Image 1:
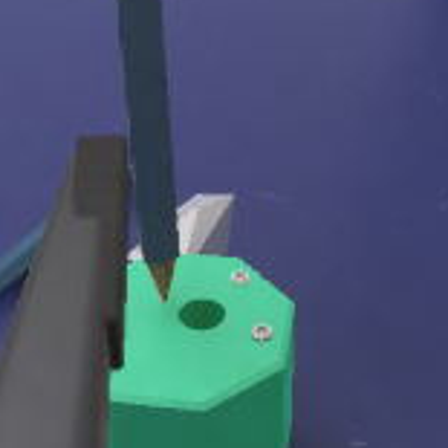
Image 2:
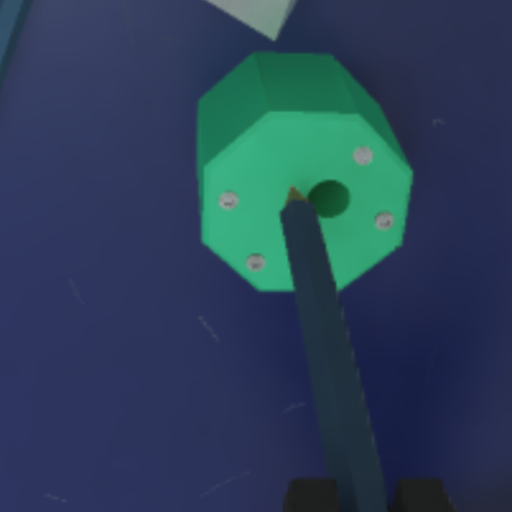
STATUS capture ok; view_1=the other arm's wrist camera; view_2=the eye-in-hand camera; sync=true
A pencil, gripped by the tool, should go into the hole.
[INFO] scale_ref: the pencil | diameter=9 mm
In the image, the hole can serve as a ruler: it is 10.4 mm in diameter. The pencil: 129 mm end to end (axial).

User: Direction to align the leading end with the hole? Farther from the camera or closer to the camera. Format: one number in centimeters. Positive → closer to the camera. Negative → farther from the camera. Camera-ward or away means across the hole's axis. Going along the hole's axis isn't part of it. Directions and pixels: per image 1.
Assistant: 0.49
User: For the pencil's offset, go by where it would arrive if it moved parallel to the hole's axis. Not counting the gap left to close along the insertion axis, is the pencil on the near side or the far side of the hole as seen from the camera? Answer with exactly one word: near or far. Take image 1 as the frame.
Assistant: far
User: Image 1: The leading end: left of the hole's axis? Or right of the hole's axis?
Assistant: Left
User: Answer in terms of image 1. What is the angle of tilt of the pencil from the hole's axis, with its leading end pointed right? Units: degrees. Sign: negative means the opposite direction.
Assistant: 0.3
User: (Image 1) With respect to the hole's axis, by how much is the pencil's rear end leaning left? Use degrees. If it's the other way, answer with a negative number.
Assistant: 0.3
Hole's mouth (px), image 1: (201, 314)
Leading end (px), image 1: (164, 301)
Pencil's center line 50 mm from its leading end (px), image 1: (147, 103)
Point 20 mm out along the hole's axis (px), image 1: (197, 241)
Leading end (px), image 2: (292, 187)
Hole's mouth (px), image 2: (328, 199)
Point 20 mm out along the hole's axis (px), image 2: (342, 242)
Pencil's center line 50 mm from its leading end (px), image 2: (319, 307)
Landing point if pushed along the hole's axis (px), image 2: (292, 187)
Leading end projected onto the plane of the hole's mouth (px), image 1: (164, 302)
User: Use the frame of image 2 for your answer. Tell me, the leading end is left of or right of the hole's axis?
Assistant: Left
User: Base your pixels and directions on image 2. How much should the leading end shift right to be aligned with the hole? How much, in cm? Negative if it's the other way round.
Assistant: 0.75
